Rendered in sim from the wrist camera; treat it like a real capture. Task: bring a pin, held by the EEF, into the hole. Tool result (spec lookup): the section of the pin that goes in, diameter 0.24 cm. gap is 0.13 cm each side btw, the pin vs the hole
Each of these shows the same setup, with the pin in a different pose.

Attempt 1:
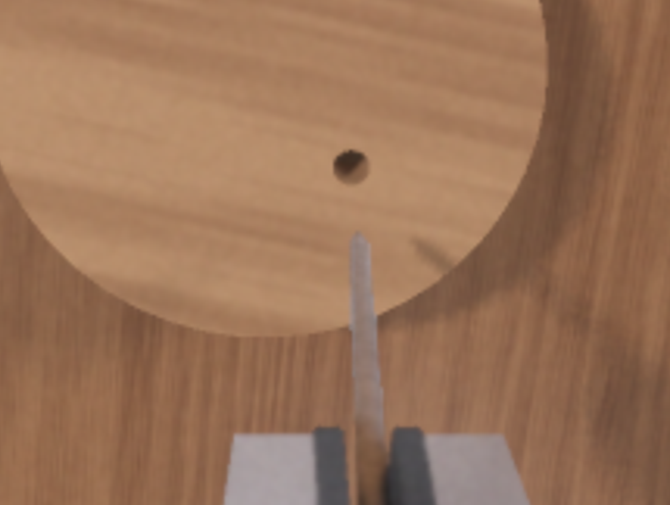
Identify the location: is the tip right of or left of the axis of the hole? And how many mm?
left, 0.6 mm

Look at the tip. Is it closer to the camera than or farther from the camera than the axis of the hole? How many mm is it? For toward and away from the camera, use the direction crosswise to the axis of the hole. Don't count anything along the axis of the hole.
farther, 3.0 mm
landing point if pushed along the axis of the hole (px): [350, 189]

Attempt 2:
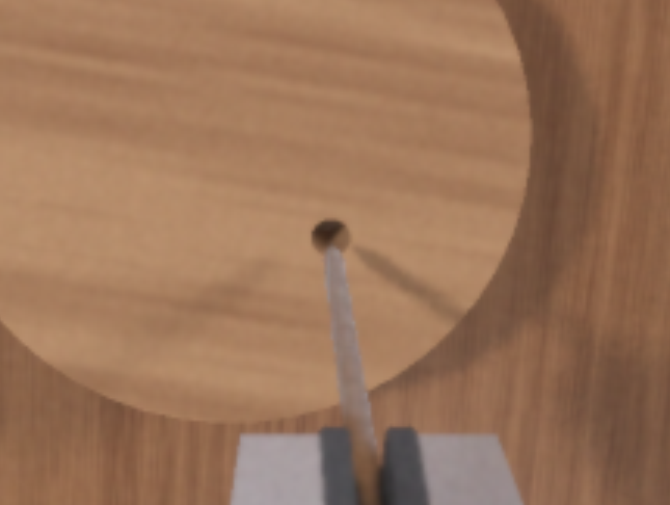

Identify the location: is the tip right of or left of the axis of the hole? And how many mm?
left, 0.1 mm

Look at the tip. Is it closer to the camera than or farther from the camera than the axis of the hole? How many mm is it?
closer, 1.1 mm
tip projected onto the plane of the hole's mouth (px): [328, 229]

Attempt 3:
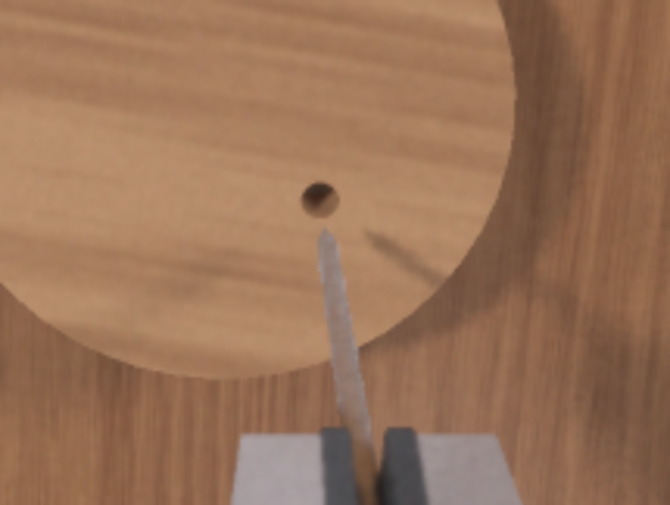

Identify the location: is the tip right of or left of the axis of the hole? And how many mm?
0.0 mm

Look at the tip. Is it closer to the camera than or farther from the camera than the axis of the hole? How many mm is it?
0.0 mm
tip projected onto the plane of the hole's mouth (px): [320, 200]

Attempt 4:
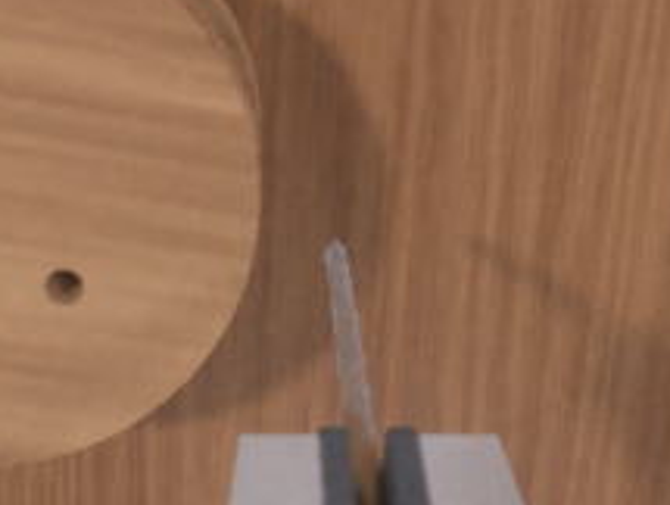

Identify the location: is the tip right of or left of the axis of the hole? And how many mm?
right, 32.2 mm

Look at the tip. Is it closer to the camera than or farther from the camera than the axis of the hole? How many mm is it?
closer, 13.2 mm
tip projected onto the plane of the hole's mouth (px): [331, 227]

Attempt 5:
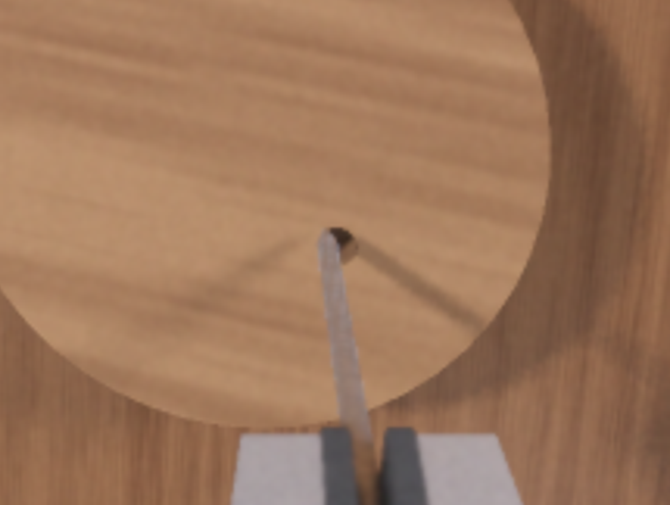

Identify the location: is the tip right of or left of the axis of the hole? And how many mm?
left, 1.7 mm

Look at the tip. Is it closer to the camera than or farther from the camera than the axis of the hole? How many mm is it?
closer, 2.9 mm
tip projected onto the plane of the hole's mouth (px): [325, 222]

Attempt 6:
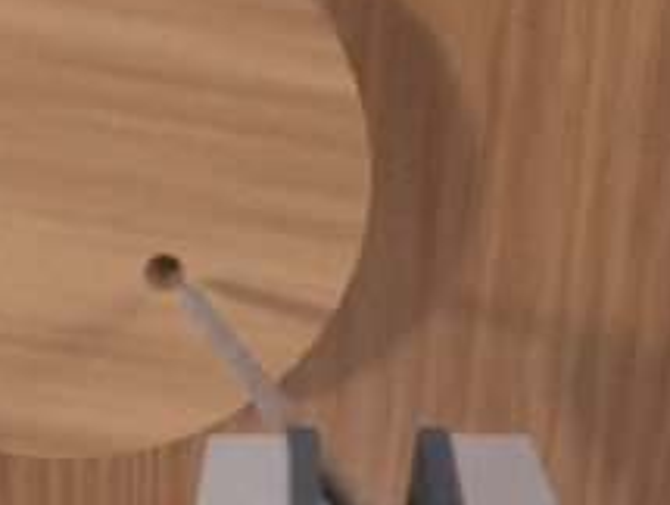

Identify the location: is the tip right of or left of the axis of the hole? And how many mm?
right, 2.1 mm

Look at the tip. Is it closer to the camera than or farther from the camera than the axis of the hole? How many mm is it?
closer, 0.8 mm
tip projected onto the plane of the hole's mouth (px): [182, 270]

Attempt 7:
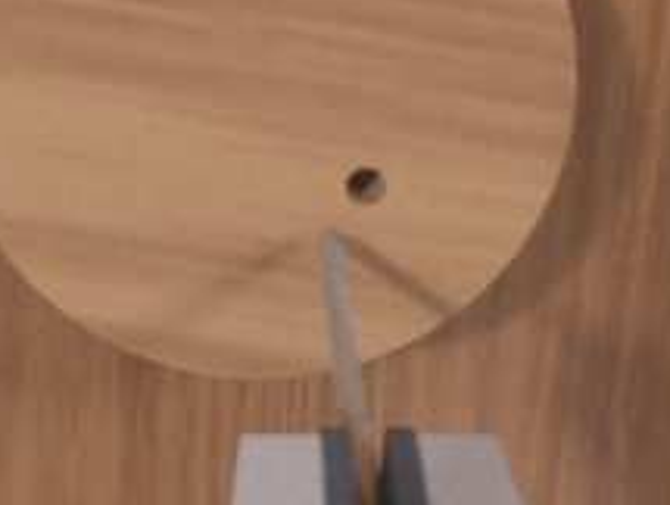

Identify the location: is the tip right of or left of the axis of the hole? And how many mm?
left, 6.0 mm

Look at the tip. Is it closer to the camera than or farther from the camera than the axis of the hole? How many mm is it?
farther, 3.8 mm
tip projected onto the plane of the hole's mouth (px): [324, 225]

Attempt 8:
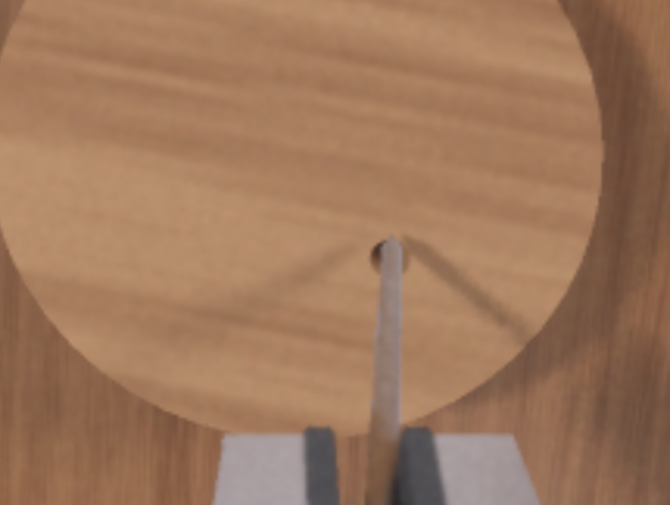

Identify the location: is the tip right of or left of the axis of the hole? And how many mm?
right, 0.8 mm

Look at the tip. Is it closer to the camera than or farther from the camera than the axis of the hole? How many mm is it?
closer, 4.0 mm
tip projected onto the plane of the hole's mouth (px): [391, 227]
